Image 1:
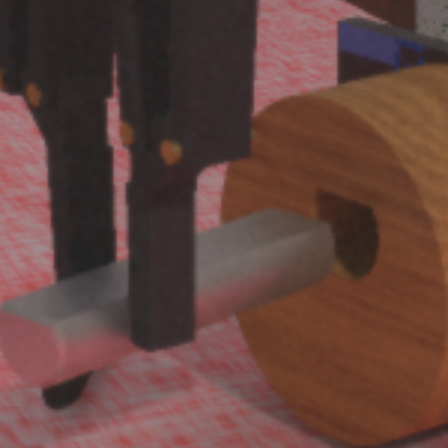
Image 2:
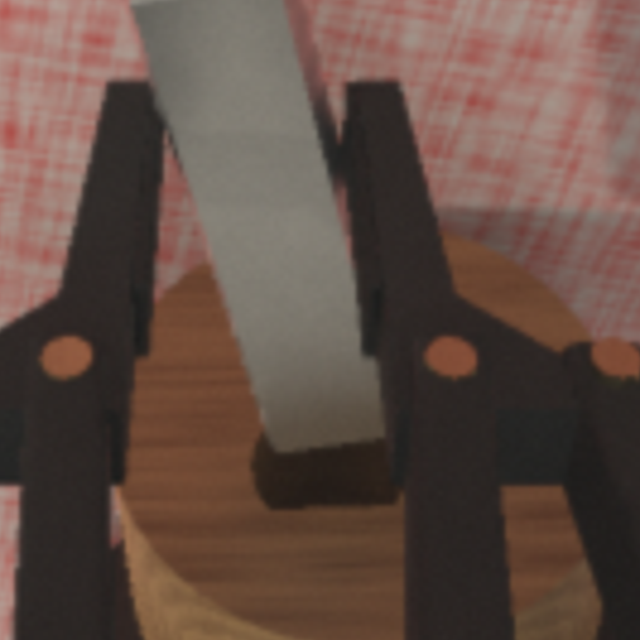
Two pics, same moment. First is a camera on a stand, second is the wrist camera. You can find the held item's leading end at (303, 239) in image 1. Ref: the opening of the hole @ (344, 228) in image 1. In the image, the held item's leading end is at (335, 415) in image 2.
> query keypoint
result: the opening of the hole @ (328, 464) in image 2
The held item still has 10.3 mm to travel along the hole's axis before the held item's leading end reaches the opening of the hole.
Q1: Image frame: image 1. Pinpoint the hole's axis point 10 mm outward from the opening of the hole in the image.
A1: (307, 238)

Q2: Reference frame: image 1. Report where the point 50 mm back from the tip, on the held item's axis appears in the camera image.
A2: (136, 300)

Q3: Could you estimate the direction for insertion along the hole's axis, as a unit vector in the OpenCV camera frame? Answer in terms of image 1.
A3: [0.85, -0.24, 0.47]

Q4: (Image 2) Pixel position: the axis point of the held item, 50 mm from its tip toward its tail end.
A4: (260, 156)

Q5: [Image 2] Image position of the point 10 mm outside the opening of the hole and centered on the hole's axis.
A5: (327, 419)

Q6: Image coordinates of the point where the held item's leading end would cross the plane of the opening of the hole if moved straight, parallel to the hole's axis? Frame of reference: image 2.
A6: (336, 461)

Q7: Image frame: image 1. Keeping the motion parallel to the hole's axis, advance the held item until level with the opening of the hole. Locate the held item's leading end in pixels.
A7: (340, 229)

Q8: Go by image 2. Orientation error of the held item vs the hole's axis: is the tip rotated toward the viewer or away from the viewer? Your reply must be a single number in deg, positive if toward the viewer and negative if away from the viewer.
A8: -0.6

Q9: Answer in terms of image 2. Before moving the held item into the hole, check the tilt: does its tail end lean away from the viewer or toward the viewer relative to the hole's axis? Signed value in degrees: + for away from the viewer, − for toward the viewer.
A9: -0.6

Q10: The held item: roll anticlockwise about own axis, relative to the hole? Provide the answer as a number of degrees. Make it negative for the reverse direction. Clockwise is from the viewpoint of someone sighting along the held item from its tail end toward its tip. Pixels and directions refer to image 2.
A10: 0.0

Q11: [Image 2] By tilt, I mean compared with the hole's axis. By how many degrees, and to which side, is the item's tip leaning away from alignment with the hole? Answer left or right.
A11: 9.6 degrees, right

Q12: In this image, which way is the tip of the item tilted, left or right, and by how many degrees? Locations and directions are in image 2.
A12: Right, 9.6 degrees

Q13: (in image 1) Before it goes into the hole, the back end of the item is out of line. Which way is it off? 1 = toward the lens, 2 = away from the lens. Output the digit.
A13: 1

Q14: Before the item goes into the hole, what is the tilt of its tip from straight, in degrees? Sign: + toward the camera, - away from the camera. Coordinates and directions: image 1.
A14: -8.9°
